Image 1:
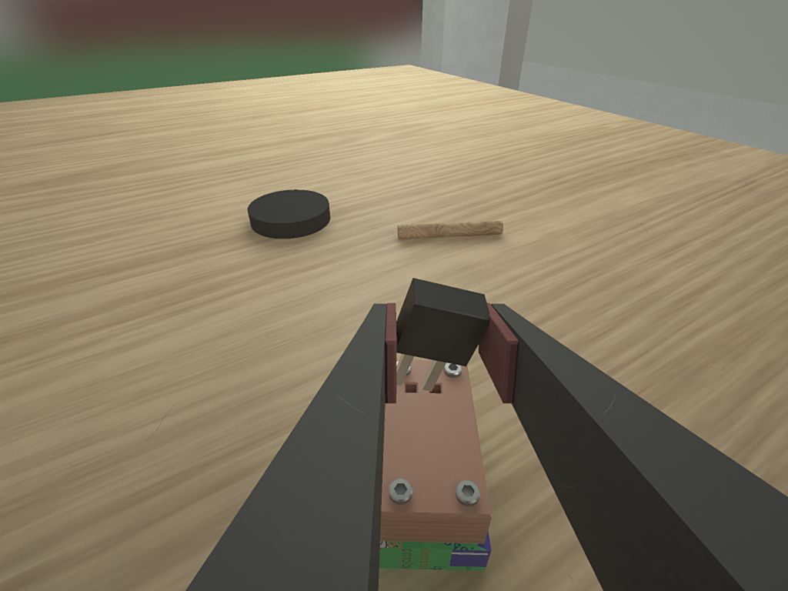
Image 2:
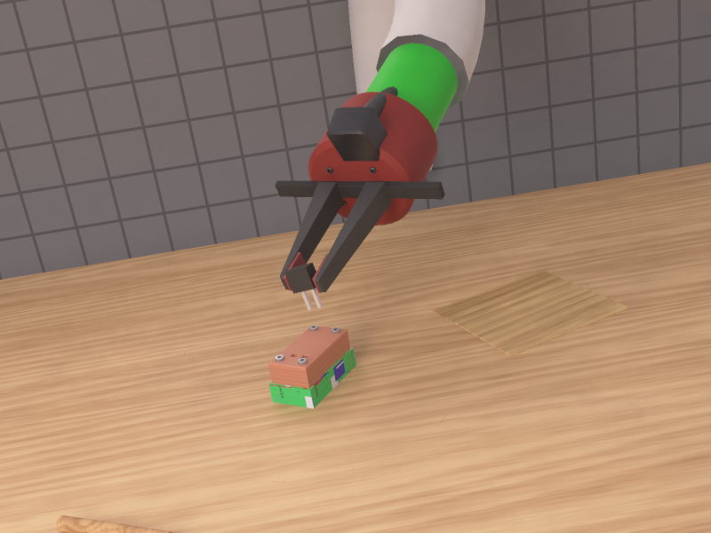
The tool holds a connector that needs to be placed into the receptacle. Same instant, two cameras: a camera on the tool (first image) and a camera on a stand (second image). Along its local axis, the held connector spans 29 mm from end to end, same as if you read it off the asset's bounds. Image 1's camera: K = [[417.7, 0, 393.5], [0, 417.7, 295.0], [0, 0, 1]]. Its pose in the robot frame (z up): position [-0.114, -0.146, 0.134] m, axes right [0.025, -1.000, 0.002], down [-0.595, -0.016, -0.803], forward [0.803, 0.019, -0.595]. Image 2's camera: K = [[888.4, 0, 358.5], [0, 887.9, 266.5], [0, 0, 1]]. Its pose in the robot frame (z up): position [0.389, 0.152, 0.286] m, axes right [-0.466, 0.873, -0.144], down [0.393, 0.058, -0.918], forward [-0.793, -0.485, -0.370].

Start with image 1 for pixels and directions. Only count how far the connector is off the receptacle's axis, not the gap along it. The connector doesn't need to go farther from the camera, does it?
Yes, it does.
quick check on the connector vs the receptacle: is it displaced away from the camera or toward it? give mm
toward the camera, 21 mm
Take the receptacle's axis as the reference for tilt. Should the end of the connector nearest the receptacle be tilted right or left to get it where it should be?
right
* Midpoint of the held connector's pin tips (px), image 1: (411, 384)
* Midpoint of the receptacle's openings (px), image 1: (423, 387)
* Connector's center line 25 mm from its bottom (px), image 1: (445, 311)
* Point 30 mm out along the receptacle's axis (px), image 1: (427, 317)
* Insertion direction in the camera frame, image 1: [0.00, 0.80, 0.60]
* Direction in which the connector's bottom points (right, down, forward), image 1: [-0.27, 0.76, 0.59]
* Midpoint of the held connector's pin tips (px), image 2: (315, 308)
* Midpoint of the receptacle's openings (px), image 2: (299, 355)
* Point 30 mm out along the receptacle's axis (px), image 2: (291, 313)
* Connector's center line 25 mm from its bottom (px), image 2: (300, 273)
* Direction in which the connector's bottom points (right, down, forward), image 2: [0.37, 0.91, 0.21]
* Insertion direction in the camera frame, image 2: [0.14, 0.92, 0.37]
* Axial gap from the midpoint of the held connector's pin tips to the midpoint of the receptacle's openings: 25 mm
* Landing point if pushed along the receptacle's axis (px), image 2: (321, 341)
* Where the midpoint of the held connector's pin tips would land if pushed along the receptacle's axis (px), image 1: (409, 441)
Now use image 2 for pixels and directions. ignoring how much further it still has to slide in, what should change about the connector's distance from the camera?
make it closer
